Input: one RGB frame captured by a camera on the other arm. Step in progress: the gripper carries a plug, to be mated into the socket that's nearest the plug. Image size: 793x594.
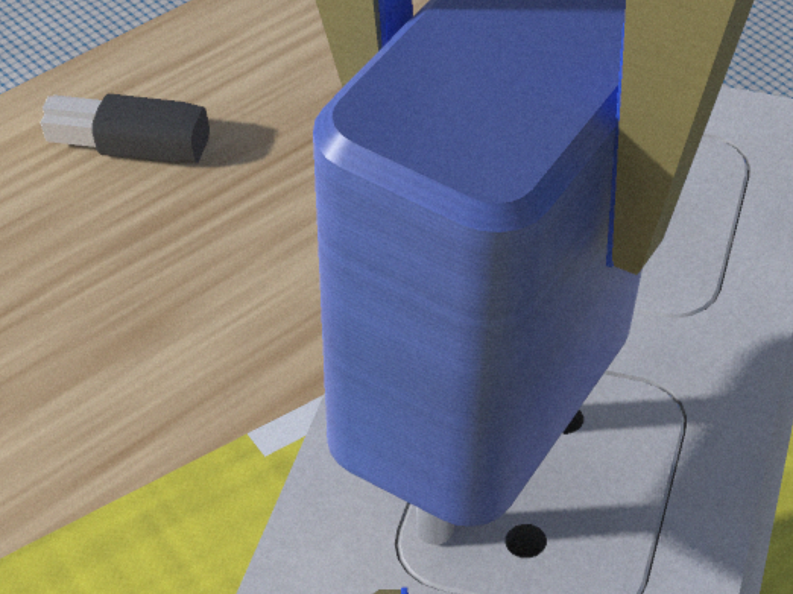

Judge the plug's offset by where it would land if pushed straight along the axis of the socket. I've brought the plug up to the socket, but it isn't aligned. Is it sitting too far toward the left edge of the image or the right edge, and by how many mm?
The left edge, 8.4 mm

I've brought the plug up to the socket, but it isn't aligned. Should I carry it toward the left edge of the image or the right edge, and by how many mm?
The right edge, 8.4 mm

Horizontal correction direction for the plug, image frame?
right

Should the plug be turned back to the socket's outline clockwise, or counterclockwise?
counterclockwise

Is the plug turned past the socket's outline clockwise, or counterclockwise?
clockwise

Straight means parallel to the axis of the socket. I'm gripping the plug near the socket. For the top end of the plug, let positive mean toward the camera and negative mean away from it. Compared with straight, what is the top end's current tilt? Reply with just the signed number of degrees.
2

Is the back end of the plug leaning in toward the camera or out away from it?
toward

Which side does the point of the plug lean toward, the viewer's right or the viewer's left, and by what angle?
The viewer's left, 4°

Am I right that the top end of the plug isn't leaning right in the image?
No

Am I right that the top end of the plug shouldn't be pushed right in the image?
Yes
